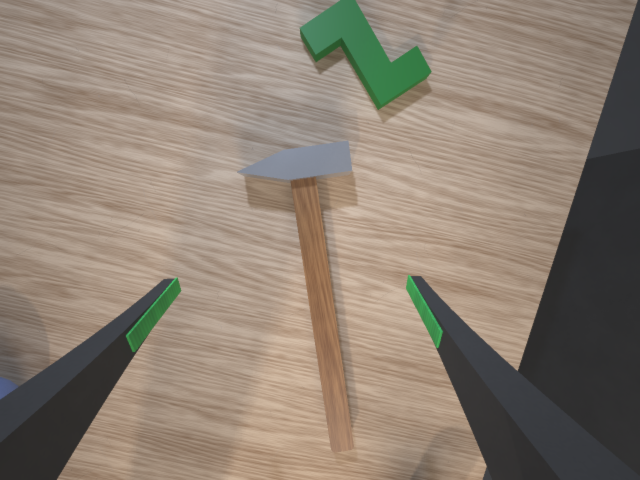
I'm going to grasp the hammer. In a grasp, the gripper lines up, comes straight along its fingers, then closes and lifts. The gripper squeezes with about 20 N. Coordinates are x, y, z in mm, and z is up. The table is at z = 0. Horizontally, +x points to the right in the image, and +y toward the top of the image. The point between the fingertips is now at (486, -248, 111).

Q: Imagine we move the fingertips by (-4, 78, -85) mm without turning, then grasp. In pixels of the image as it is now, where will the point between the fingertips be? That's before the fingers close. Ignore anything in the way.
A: (298, 143)

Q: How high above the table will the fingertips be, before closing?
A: 26 mm

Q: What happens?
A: The fingers miss it, and close on air.

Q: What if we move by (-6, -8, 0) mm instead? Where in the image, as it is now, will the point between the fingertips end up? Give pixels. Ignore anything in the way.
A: (279, 302)

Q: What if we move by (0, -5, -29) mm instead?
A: (298, 278)
